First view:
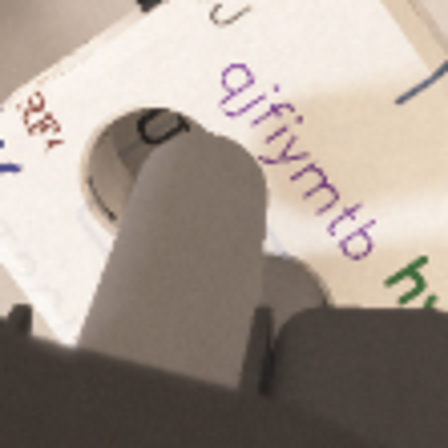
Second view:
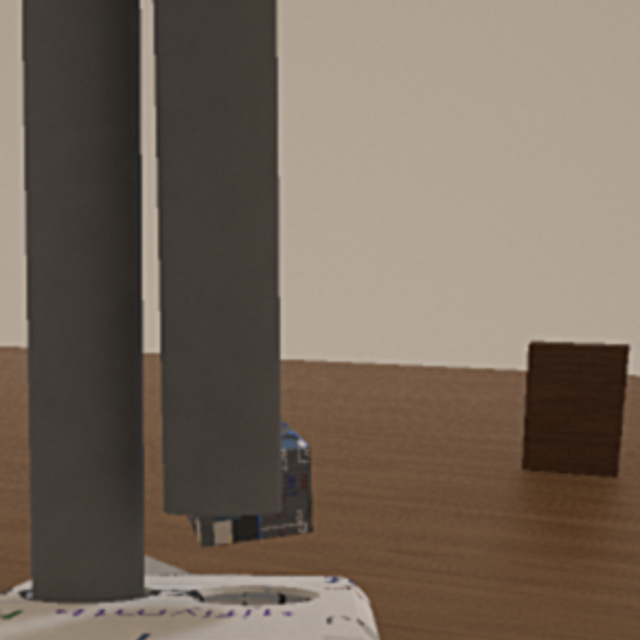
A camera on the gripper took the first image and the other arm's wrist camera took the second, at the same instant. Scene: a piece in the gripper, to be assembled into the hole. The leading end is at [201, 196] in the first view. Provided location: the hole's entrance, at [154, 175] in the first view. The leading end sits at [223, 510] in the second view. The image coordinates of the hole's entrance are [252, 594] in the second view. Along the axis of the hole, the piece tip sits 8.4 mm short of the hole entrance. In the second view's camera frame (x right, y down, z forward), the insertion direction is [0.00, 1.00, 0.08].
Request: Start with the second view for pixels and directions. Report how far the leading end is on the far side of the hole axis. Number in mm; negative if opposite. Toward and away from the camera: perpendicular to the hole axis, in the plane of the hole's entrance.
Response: -4

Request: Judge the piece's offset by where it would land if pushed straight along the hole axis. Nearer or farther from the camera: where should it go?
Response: farther

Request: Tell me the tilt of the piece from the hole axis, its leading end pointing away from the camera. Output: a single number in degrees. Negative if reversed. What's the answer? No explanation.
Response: +1.2
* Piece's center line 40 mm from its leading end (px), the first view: [166, 356]
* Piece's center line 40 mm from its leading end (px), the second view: [216, 55]
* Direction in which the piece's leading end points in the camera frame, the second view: [0.01, 0.99, 0.10]
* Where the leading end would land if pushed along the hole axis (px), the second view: [223, 601]
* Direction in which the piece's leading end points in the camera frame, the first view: [-0.03, -0.17, 0.99]
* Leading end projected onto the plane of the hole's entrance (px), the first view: [209, 172]
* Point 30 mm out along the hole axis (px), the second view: [253, 278]
